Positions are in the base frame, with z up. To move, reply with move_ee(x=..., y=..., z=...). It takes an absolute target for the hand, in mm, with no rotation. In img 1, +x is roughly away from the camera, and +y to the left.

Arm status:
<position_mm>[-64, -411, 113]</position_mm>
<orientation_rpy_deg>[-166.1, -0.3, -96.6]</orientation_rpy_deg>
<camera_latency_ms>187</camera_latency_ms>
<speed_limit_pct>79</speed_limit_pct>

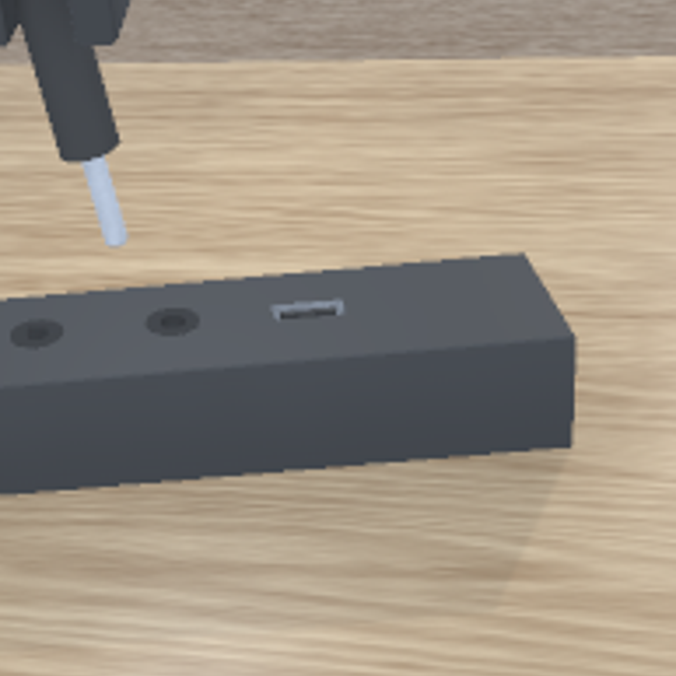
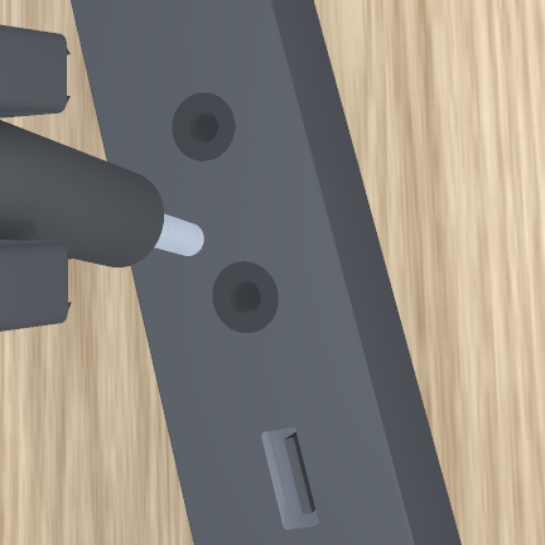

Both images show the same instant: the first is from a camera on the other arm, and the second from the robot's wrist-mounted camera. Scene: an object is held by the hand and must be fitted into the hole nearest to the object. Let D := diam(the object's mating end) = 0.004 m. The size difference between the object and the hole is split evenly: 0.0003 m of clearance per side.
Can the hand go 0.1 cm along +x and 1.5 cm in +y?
move_ee(x=-63, y=-396, z=113)

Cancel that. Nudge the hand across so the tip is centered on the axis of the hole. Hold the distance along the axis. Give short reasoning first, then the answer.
Now at [-64, -411, 113]
Move by [0, -8, 0]
x: -64 + 0 = -64
y: -411 - 8 = -419
z: 113 + 0 = 113
Final answer: move_ee(x=-64, y=-419, z=113)
